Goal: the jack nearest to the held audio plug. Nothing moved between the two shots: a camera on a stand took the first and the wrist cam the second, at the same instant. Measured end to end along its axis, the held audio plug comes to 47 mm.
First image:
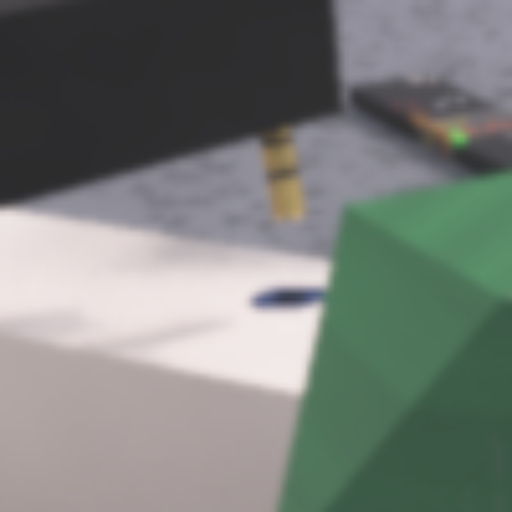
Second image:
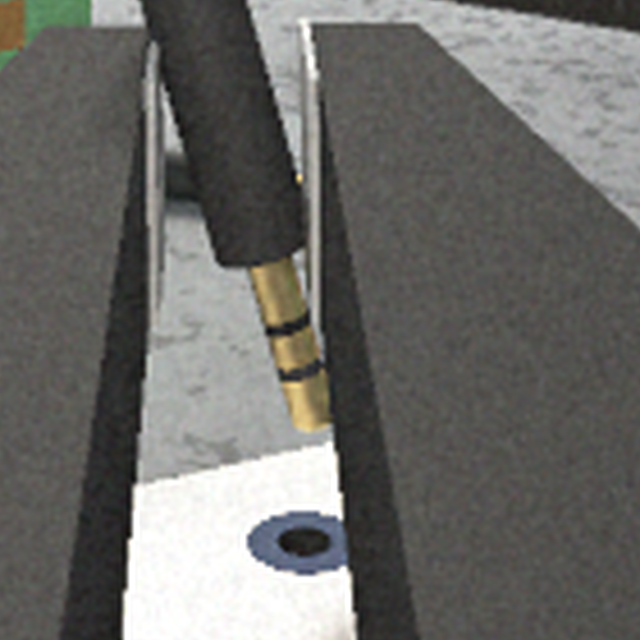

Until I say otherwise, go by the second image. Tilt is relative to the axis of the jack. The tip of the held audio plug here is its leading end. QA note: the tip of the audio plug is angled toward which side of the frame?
Right

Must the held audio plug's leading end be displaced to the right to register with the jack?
No

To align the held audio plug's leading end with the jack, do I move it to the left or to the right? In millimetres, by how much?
1.0 mm left
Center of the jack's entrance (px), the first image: (288, 298)
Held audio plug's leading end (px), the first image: (290, 218)
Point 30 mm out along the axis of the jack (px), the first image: (263, 21)
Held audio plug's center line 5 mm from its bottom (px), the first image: (281, 171)
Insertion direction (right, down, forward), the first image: [0.10, 0.93, 0.35]
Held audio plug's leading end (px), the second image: (316, 423)
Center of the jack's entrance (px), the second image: (304, 542)
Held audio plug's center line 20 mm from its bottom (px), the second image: (242, 168)
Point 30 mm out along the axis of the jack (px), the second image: (301, 149)
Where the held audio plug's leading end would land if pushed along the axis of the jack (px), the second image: (317, 537)
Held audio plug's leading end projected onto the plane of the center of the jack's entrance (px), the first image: (297, 299)
